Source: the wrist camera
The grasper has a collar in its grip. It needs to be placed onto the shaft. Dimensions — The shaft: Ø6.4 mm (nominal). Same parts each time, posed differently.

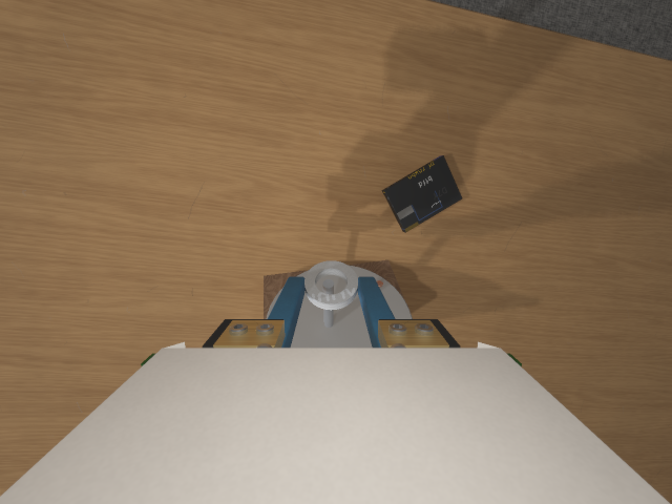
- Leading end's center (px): x=331, y=287
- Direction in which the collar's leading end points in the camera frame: [0.00, 0.70, 0.71]

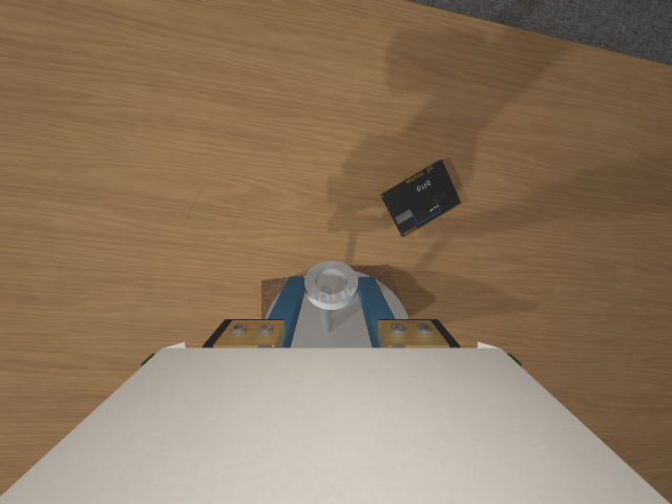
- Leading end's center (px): x=331, y=287
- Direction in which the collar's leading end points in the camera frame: [0.00, 0.71, 0.70]

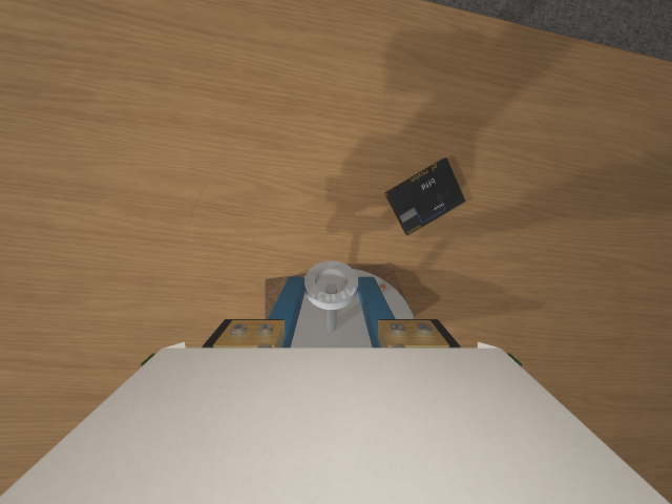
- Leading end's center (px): x=331, y=287
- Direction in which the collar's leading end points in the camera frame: [0.00, 0.71, 0.70]

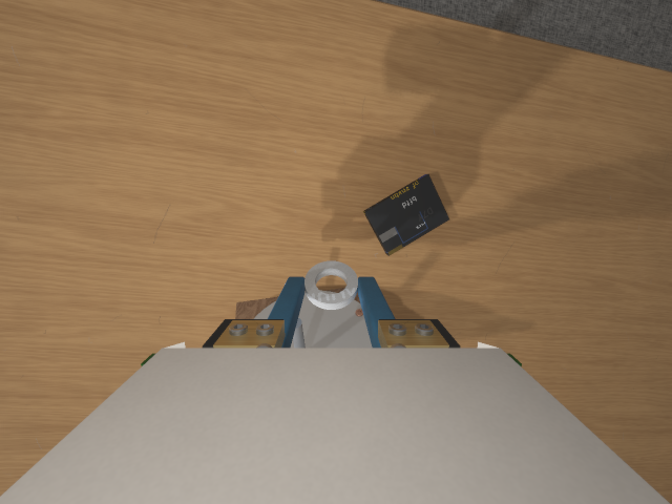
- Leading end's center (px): x=331, y=287
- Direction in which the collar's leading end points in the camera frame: [0.00, 0.71, 0.70]

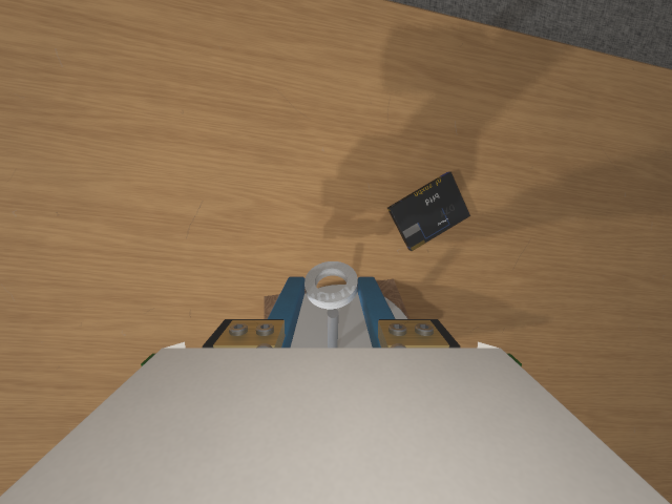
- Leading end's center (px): x=331, y=287
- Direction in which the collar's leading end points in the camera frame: [0.08, 0.74, 0.67]

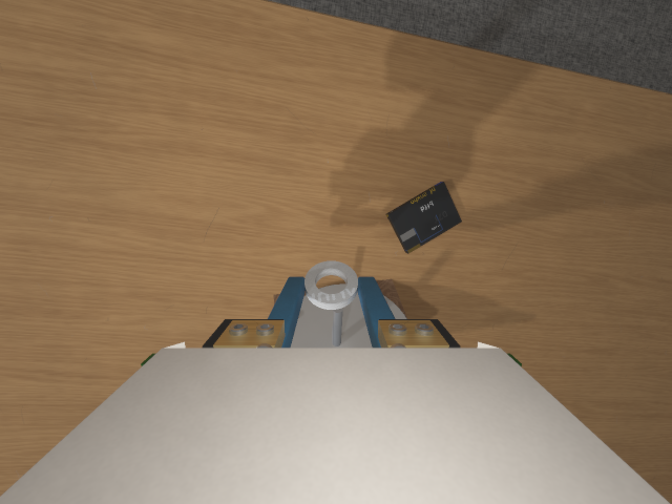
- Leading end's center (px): x=331, y=287
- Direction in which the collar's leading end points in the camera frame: [0.00, 0.71, 0.70]

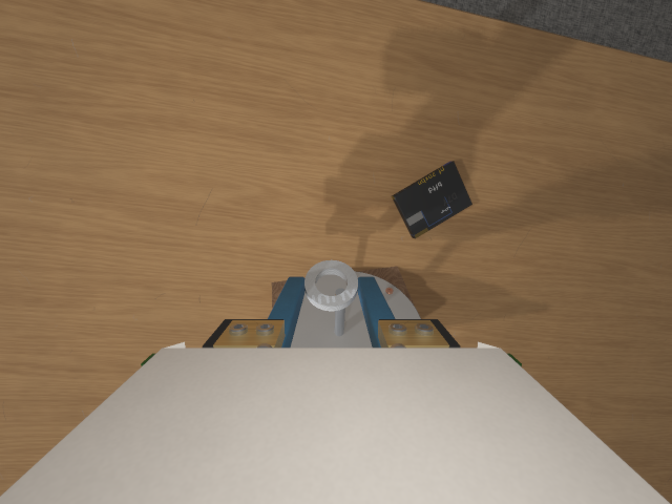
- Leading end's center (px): x=331, y=287
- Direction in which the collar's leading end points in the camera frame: [-0.01, 0.64, 0.77]

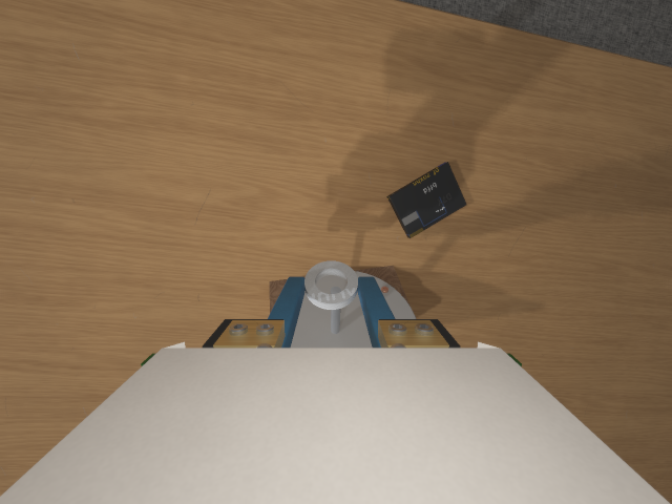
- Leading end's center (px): x=331, y=287
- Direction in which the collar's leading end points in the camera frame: [0.00, 0.71, 0.70]
